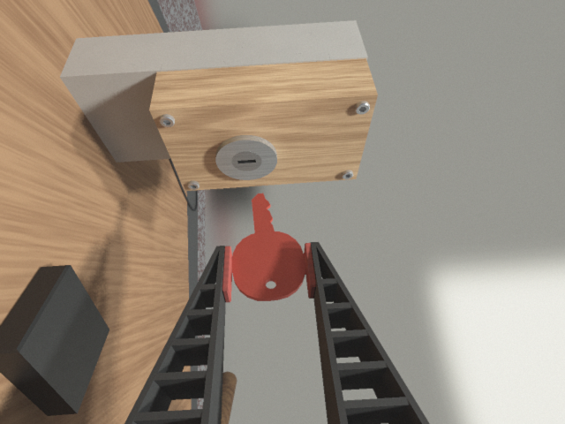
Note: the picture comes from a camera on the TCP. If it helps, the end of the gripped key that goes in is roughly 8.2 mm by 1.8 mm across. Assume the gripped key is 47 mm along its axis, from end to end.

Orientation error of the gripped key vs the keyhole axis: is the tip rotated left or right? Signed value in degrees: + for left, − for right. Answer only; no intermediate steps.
3

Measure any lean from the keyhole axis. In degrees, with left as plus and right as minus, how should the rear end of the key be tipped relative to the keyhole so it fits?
+3°

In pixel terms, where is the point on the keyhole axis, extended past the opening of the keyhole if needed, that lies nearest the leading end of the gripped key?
(247, 197)

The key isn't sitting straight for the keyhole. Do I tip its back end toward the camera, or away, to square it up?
Away

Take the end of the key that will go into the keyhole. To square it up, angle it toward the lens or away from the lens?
Toward the lens

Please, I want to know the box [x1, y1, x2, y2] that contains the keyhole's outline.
[237, 159, 256, 163]

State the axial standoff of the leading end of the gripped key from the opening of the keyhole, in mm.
20.8 mm

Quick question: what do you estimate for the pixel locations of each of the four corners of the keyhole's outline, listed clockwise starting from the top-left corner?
(237, 160), (255, 159), (256, 162), (238, 163)

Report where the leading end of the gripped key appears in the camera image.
(260, 194)

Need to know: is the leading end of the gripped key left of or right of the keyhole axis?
right

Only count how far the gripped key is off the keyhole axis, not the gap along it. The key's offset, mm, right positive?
5.8 mm

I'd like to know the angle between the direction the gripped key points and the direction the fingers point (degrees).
8°

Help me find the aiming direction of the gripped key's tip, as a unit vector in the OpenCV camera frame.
[-0.12, -0.82, 0.56]

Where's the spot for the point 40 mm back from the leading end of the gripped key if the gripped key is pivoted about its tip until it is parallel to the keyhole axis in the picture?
(264, 282)

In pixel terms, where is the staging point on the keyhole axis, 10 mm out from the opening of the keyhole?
(247, 178)

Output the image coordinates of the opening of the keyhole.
(246, 161)

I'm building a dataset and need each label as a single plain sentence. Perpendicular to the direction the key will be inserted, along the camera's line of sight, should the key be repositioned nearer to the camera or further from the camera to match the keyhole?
It should be repositioned further from the camera.

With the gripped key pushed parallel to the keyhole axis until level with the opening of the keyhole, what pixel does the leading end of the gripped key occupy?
(259, 158)

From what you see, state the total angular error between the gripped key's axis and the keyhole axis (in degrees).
4°
